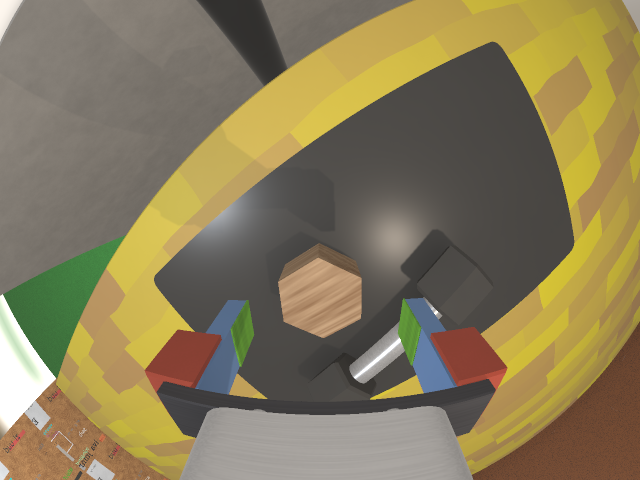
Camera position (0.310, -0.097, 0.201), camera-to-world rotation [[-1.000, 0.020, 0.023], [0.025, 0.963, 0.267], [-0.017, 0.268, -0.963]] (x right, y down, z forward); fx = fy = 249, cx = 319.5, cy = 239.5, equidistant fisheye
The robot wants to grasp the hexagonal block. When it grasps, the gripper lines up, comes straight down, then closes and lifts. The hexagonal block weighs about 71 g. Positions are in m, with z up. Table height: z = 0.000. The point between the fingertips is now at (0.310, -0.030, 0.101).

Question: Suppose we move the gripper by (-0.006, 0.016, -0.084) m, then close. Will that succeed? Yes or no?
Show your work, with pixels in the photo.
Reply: Open fingertips: (288, 278) and (377, 276)
Their height above the table: 0.016 m
Way in: a finger hits the hexagonal block at (282, 278).
Answer: No

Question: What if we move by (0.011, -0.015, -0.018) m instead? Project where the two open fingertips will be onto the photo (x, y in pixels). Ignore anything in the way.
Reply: (238, 275) and (374, 274)

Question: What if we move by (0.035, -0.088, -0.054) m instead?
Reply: (212, 147) and (324, 139)

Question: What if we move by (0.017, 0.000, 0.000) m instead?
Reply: (220, 316) and (366, 318)

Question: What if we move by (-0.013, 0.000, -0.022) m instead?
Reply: (283, 297) and (411, 294)

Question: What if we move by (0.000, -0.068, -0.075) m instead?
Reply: (271, 173) and (375, 172)

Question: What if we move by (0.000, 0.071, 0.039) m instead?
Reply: (259, 455) and (394, 454)

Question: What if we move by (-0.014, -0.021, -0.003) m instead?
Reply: (275, 276) and (430, 273)
